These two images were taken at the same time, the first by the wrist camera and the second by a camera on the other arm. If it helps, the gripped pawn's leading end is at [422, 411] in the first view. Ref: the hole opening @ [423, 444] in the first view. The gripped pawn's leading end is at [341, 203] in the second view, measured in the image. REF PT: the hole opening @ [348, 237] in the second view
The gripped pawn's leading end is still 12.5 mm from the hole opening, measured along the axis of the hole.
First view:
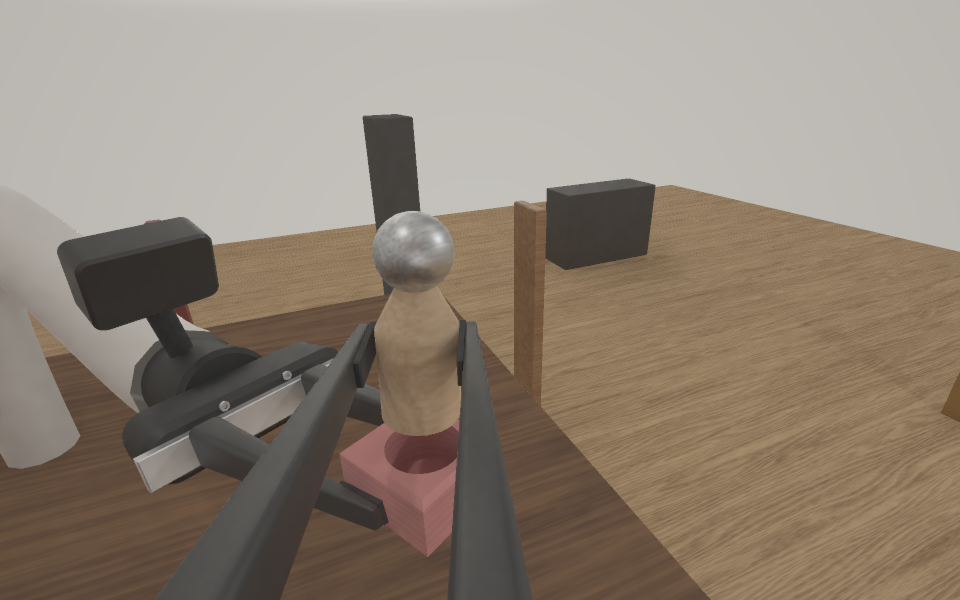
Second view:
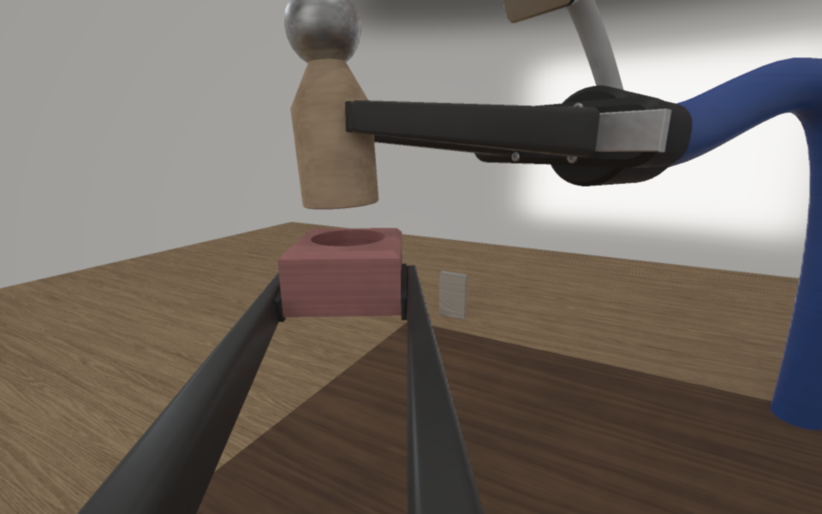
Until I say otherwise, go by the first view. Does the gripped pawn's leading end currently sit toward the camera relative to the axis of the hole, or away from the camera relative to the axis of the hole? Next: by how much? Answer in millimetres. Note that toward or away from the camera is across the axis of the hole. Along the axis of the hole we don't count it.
Away, 2.0 mm
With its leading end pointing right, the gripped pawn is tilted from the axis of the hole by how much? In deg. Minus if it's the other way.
-2
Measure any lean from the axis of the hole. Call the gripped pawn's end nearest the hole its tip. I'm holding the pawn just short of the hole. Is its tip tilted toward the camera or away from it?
Toward the camera.
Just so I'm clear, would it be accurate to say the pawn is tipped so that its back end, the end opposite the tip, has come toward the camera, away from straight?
No
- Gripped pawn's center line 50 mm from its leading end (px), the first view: [414, 271]
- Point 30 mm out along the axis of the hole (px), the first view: [416, 370]
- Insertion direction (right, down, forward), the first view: [0.02, 0.91, 0.41]
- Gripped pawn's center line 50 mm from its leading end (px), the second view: [325, 47]
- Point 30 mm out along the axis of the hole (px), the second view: [343, 152]
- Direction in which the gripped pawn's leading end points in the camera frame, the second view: [0.06, 0.96, 0.27]
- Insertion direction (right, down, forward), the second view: [0.01, 0.96, 0.27]
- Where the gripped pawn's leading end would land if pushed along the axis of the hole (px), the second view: [343, 238]
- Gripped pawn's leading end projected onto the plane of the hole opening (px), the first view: [424, 440]
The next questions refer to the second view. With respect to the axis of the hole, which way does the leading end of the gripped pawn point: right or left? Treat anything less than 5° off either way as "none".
none
